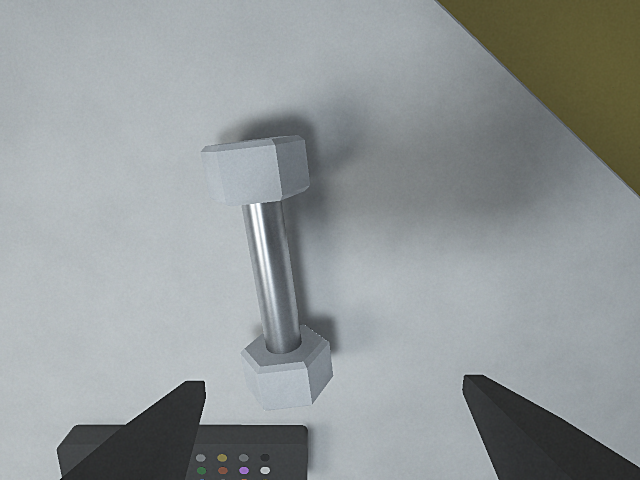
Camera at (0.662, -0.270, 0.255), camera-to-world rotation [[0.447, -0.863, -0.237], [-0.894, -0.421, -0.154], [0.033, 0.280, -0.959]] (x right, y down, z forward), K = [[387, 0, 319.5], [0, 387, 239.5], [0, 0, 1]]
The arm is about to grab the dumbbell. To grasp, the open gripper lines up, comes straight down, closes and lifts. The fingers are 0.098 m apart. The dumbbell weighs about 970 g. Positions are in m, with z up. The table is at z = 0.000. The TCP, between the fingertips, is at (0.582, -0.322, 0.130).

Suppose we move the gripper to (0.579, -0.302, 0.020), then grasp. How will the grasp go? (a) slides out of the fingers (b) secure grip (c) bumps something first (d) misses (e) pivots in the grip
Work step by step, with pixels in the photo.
Open fingertips: (217, 270) and (369, 268)
Their height above the table: 0.020 m
Way in: clear.
The fingers overlap it by 0.018 m from their tips.
Width at the pads: 0.024 m
Once gripped, the pads press on it head-on.
Weight: about 970 g
Center of mass: (272, 274), 0.001 m horizontally from the middle of where it's gripped
The pads can hold that.
Answer: b
